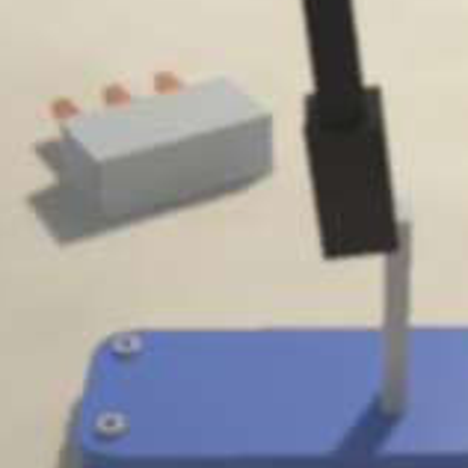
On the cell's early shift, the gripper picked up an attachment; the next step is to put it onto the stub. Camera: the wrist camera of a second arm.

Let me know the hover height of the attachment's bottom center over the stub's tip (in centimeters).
0.25 cm

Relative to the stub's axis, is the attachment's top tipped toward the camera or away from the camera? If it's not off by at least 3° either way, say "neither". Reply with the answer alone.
neither

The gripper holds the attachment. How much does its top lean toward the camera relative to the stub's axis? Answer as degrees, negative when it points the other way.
0.1

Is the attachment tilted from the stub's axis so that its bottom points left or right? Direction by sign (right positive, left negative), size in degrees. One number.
7.1

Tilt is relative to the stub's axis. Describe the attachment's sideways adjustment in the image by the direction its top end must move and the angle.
Right, 7.1°

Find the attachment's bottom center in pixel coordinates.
(360, 233)

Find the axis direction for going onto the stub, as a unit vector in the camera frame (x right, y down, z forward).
[-0.01, 0.84, 0.55]

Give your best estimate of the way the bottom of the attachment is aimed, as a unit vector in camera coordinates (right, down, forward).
[0.11, 0.83, 0.55]

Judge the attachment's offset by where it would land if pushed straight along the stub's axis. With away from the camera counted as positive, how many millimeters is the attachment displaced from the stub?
-9.8 mm

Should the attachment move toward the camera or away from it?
away

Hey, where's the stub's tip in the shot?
(398, 210)

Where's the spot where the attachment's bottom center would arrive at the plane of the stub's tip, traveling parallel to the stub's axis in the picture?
(360, 250)

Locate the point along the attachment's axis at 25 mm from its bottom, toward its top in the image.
(333, 43)

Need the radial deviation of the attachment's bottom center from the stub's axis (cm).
1.09 cm

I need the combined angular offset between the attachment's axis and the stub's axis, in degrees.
7.1°
